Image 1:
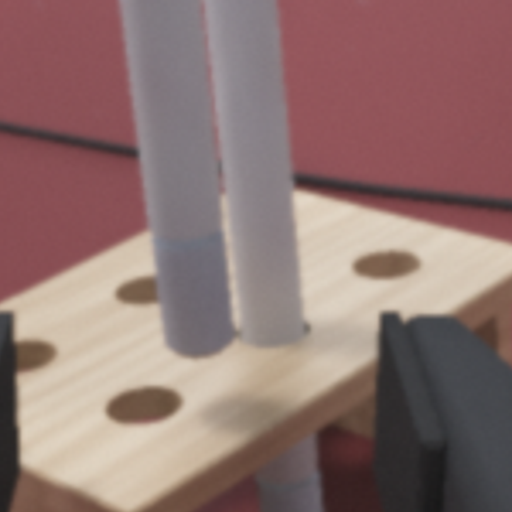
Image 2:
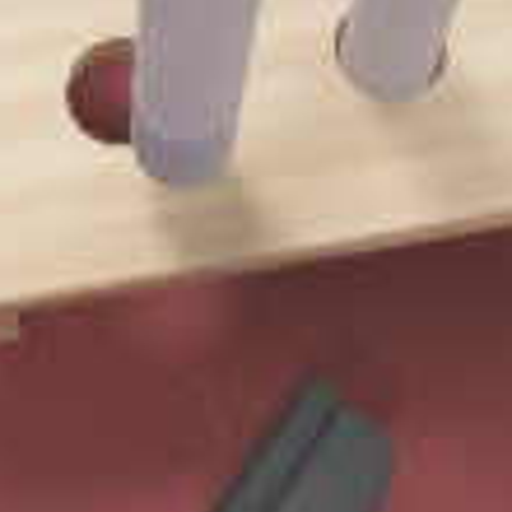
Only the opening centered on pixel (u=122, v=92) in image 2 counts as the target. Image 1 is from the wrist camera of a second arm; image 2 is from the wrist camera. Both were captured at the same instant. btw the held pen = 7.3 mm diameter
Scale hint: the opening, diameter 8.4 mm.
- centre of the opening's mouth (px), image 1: (144, 405)
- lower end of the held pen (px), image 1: (201, 347)
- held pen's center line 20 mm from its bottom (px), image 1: (179, 159)
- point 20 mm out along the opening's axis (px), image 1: (118, 229)
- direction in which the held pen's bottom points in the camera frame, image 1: [0.10, 0.88, 0.46]
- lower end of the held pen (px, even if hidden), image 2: (181, 142)
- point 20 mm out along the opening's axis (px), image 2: (119, 9)
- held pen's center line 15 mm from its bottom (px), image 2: (189, 78)
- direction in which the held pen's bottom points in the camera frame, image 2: [-0.04, 0.34, 0.94]
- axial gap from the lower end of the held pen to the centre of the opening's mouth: 7.2 mm
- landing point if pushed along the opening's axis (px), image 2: (180, 167)
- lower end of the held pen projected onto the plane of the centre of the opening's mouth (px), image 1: (208, 409)
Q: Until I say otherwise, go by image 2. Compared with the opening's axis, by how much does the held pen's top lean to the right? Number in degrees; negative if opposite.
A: 1
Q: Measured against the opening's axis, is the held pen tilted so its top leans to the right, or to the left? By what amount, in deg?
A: right, 1°
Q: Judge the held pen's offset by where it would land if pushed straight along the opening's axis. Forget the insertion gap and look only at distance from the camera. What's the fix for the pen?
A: Move it away from the camera.
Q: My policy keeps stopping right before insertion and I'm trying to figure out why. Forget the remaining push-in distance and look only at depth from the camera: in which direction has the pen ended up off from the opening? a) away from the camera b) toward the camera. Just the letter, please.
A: b
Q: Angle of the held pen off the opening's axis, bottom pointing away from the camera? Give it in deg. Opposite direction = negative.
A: -1
